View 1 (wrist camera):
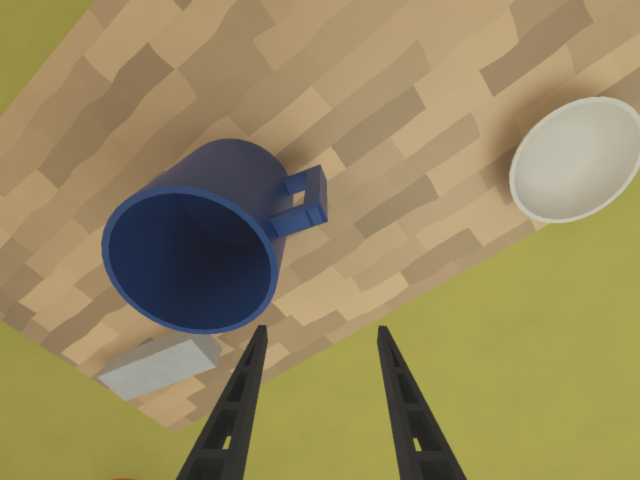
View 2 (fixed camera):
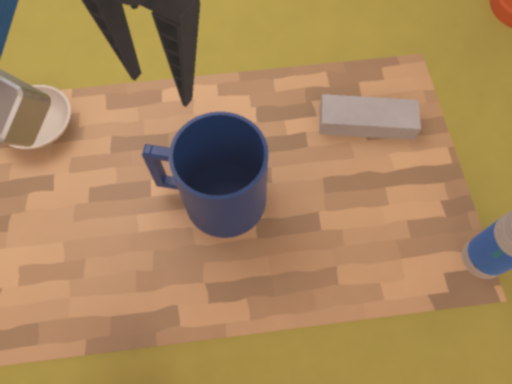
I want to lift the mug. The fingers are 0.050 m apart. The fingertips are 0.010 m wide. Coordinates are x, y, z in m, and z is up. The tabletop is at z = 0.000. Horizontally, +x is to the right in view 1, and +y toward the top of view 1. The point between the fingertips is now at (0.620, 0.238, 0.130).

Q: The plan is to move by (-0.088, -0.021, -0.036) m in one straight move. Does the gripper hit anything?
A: Yes.
